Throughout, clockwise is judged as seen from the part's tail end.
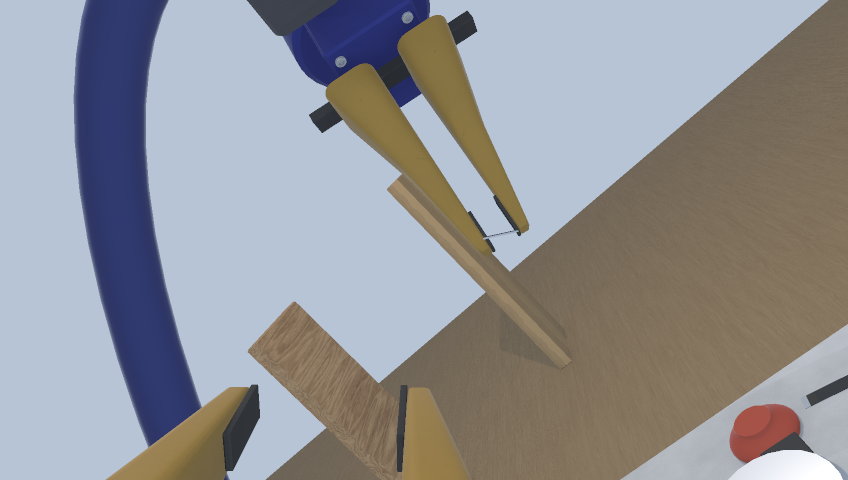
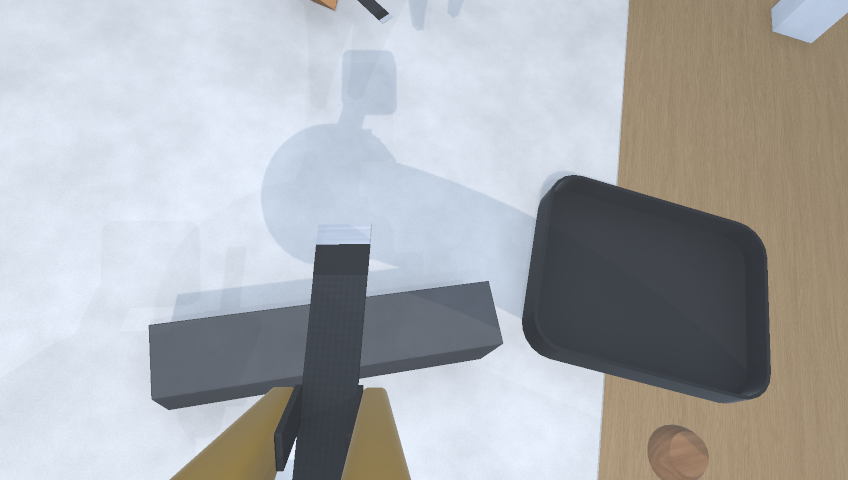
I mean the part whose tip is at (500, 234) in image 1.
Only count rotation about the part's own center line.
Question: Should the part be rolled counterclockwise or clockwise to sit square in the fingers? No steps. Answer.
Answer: Clockwise
